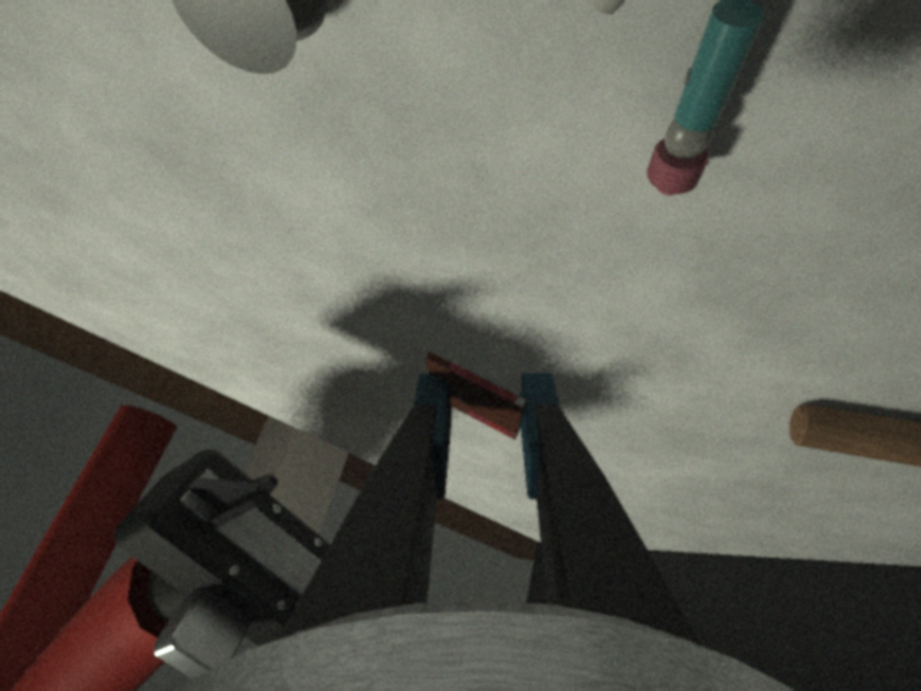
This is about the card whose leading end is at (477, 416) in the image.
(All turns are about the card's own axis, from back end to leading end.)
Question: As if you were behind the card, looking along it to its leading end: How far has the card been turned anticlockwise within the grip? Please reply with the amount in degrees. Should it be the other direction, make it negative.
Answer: -28

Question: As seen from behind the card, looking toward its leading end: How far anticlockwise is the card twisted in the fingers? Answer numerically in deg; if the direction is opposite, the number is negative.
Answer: -28
